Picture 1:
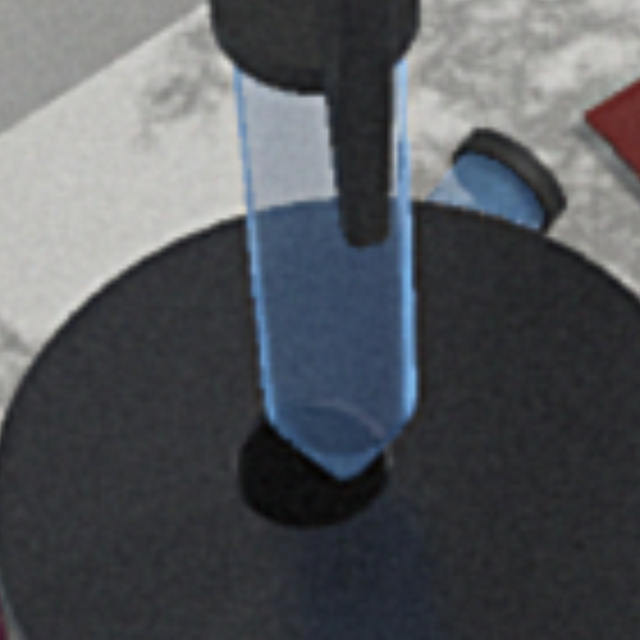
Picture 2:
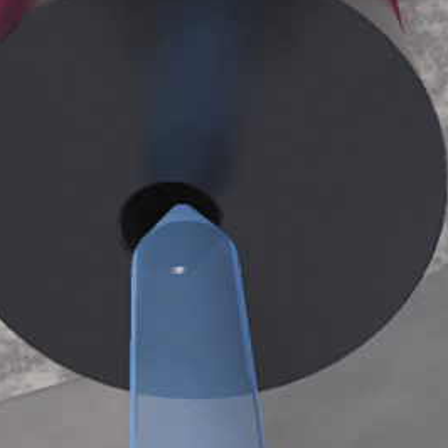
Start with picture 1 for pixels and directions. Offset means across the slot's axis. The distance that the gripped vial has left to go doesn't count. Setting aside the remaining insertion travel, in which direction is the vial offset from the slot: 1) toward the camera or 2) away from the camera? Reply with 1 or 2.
1

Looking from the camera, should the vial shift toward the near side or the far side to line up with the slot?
Far side

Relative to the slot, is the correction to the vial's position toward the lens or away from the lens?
Away from the lens

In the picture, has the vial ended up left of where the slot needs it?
No

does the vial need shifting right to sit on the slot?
no

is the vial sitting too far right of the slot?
yes

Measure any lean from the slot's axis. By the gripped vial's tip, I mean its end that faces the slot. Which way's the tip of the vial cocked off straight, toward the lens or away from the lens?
Away

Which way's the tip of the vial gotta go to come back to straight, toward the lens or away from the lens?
Toward
